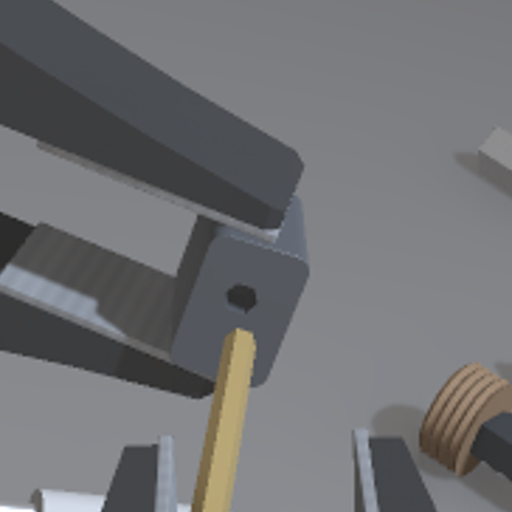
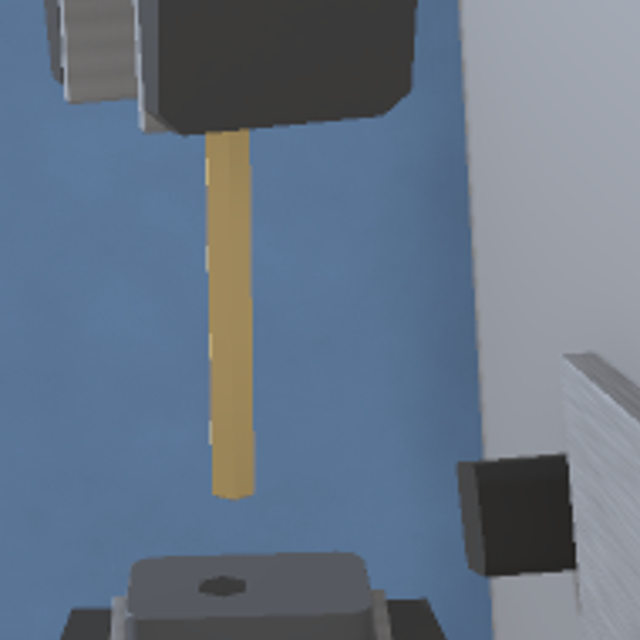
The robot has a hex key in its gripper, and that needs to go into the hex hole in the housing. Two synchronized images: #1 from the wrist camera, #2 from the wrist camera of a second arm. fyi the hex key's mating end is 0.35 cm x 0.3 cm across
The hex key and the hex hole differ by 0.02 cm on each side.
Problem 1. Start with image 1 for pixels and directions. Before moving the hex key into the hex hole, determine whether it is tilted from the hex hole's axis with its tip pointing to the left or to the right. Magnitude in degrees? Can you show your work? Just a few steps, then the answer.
Tip at [240, 341]
20 mm back along its center line: [221, 448]
If it were straight, that would be at [243, 451]
The difference has a component of 21.9 px to the left
At about 10.4 px/mm, that's 21.9 / 10.4 = 2.1 mm
Its rear end leans asin(2.1 / 20) = 6° that way, so its tip points to the right
Answer: 6 deg right
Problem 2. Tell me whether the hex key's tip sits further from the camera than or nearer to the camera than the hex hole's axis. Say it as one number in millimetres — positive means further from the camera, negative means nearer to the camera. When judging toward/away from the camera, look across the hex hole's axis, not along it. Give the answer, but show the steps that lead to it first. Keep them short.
Image 1: tip at [240, 341], hex hole at [240, 298]
Image 2: tip at [233, 491], hex hole at [222, 586]
Let g be the gap along the axis, d the offset away from image 1's camera, and s the offset to the right in image 1
s ≈ -0.1 mm
In image 1 it looks 4.5 mm out along the axis: 0.5 g + 0.87 d = 4.5
In image 2 it looks 6.8 mm out along the axis: 0.92 g + 0.13 d + 0.36 s = 6.8
Solving: g = 7.3 mm, d = 1.0 mm
Answer: 1.0
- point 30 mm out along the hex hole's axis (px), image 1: [244, 459]
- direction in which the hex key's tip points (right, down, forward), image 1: [0.13, -0.35, 0.93]
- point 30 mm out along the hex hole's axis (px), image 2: [206, 187]
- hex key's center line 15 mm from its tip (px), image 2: [230, 298]
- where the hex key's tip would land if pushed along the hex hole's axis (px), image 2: [236, 584]
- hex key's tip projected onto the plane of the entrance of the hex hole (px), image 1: [239, 307]
